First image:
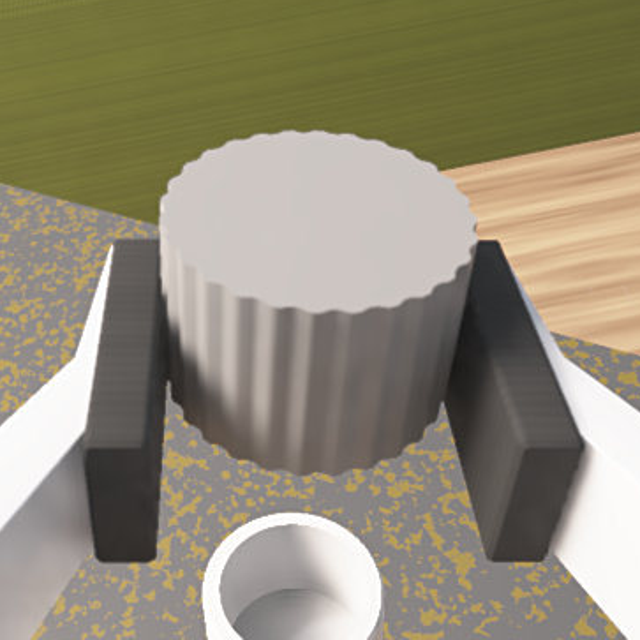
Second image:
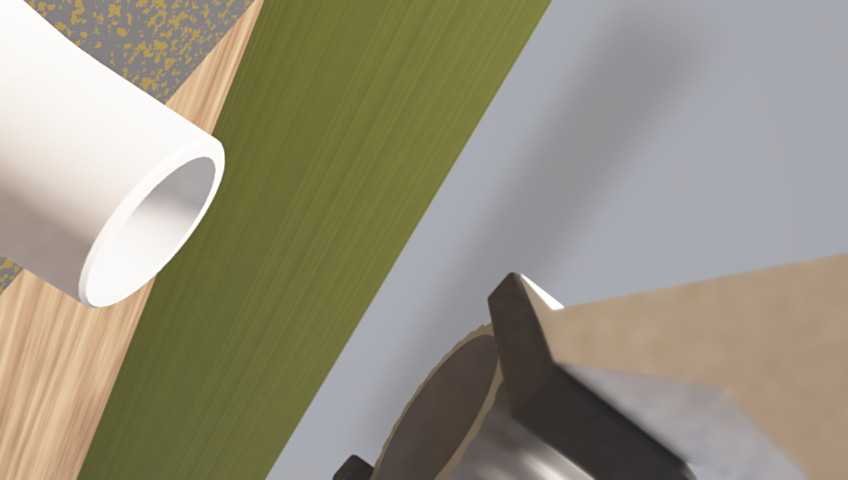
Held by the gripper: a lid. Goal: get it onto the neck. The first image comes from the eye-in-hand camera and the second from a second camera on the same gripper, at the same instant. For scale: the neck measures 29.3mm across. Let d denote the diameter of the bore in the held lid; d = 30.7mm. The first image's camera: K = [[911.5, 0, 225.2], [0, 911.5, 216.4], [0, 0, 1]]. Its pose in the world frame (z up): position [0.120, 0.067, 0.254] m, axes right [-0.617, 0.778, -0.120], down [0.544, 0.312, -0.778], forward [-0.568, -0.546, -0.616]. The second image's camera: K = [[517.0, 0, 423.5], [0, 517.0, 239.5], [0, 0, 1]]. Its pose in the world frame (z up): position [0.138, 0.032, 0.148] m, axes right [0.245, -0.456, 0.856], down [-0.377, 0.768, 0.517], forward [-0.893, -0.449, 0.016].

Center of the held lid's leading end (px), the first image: (304, 364)
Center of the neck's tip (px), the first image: (293, 586)
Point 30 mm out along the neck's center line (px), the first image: (288, 463)
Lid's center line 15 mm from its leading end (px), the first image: (311, 274)
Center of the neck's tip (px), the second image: (163, 224)
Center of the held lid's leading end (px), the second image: (434, 416)
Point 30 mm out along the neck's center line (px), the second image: (336, 334)
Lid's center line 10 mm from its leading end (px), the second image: (484, 452)
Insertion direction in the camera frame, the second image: [-0.83, -0.55, -0.09]
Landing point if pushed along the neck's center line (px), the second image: (153, 239)
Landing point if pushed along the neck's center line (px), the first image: (308, 589)
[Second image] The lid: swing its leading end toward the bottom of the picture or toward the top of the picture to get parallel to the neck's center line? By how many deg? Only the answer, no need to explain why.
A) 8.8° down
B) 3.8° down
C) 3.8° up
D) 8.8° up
B
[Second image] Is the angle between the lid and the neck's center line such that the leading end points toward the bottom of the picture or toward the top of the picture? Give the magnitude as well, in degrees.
3.8° up
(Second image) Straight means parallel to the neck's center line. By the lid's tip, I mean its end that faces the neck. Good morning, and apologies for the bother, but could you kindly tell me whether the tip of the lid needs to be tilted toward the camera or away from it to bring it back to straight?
Away
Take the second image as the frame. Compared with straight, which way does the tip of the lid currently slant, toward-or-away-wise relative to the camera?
Toward the camera
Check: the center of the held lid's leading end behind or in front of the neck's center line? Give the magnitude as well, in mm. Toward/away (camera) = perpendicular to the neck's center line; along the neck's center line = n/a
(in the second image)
0.6 mm behind
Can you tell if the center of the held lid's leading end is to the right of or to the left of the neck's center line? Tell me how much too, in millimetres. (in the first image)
2.4 mm right
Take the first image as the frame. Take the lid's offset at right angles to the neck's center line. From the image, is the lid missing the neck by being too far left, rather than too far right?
No
